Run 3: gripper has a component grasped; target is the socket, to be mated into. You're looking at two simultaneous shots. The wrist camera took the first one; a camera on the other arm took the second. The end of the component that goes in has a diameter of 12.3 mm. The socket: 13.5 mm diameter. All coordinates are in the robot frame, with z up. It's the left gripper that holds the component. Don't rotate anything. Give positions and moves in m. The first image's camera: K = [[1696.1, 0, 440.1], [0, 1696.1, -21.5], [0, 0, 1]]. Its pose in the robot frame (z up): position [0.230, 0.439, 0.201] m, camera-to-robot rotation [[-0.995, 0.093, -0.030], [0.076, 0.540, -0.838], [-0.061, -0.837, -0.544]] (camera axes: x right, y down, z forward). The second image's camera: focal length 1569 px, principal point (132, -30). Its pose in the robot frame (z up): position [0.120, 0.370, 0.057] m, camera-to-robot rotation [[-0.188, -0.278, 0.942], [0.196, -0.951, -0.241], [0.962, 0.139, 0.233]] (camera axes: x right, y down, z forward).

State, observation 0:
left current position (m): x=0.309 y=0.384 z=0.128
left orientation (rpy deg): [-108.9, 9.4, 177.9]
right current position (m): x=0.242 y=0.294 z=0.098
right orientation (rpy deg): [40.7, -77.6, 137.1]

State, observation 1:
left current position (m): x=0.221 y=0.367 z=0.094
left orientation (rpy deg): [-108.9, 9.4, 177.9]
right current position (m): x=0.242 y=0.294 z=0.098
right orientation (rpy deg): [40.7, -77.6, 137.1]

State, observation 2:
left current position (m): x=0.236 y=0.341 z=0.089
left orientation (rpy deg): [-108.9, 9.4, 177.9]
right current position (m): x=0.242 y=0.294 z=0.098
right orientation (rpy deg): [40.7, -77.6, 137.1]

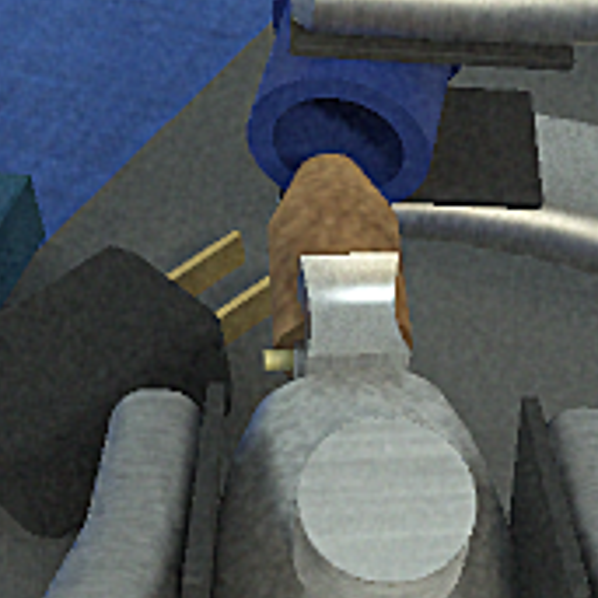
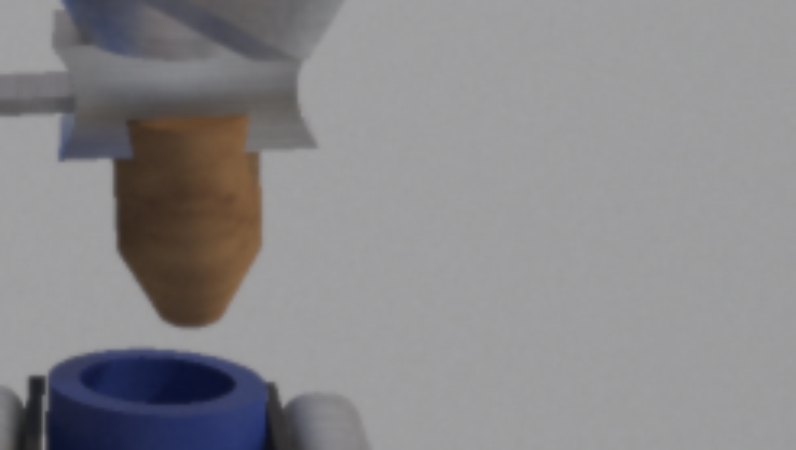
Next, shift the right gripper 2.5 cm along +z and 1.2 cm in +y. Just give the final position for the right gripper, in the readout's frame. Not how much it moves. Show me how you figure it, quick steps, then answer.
Now at x=0.242 y=0.294 z=0.098
Move by x=0.000 y=0.012 z=0.025
x: 0.242 + 0.000 = 0.242
y: 0.294 + 0.012 = 0.306
z: 0.098 + 0.025 = 0.123
Answer: x=0.242 y=0.306 z=0.123

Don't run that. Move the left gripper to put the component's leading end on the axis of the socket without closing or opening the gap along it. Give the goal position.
x=0.236 y=0.341 z=0.086
